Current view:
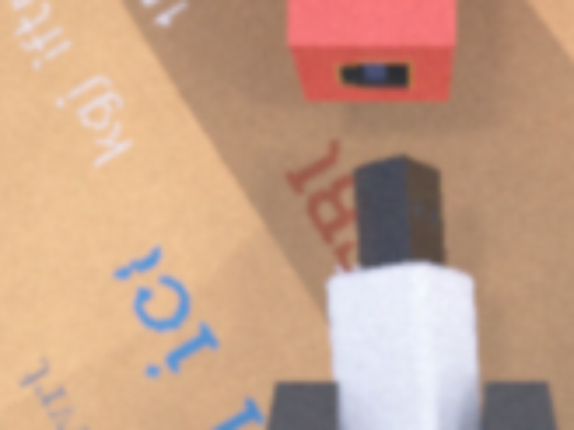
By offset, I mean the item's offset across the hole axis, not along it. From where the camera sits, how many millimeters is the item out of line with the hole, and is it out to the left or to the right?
2.1 mm, to the right
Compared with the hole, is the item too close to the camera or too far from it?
Too close
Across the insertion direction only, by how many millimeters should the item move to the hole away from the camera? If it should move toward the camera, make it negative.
+2.1 mm
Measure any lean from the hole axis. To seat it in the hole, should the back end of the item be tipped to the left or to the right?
left
